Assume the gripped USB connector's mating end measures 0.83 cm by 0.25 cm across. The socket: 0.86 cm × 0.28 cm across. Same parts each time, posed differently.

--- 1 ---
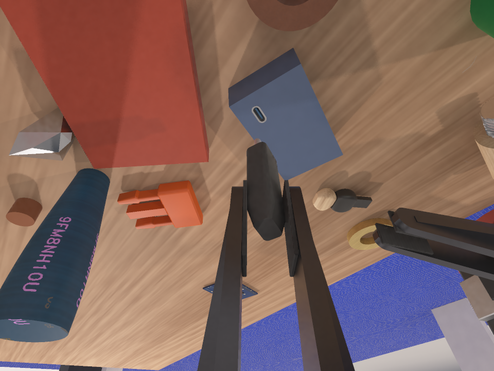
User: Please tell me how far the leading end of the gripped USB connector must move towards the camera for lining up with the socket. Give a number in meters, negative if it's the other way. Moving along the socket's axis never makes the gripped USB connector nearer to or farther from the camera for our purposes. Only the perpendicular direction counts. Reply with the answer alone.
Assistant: -0.0046
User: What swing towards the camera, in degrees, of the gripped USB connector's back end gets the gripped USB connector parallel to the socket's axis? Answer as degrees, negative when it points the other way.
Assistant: -10
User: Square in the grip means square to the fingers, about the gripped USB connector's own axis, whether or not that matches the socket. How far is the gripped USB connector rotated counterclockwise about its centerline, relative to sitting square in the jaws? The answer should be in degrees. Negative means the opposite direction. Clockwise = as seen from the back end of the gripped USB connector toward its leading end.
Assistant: +29
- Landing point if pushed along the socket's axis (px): (254, 106)

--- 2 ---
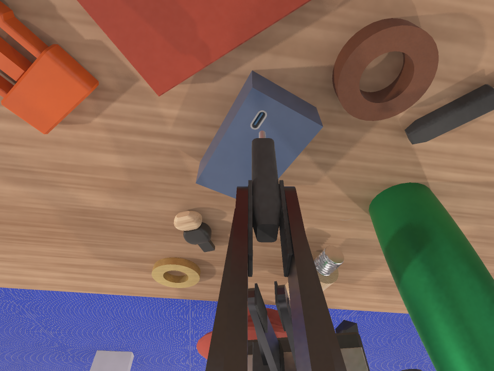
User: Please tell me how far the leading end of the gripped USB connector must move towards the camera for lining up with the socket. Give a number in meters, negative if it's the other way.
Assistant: -0.0018
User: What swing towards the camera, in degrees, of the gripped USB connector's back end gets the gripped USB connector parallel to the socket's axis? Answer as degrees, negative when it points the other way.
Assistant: 0
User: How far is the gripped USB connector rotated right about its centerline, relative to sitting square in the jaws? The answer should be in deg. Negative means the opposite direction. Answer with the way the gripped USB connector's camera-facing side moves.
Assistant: 0
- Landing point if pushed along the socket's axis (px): (260, 116)
